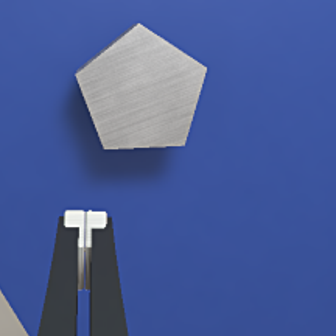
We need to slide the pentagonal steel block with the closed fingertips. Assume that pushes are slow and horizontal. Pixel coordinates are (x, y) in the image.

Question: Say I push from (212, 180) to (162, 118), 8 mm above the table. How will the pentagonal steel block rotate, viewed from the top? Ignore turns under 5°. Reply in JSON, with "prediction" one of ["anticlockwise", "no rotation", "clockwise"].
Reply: {"prediction": "no rotation"}

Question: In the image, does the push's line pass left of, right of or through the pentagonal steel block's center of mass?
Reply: Through it

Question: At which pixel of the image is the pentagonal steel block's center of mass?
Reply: (138, 89)

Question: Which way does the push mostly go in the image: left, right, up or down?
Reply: up
